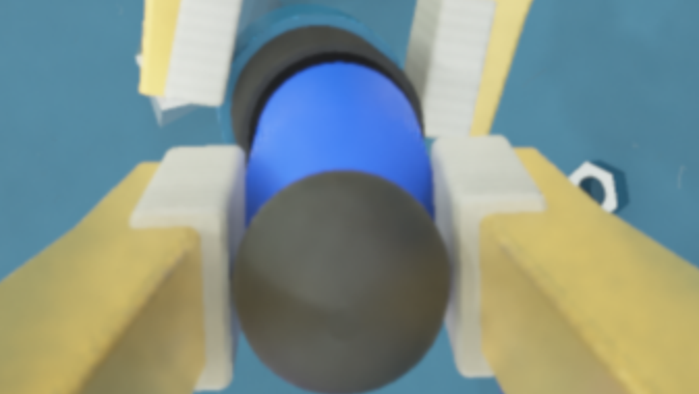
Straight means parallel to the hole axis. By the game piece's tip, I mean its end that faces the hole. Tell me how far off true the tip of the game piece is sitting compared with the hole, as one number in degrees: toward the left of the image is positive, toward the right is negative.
-8°

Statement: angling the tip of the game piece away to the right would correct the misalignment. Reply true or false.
false

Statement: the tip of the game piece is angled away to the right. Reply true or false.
true
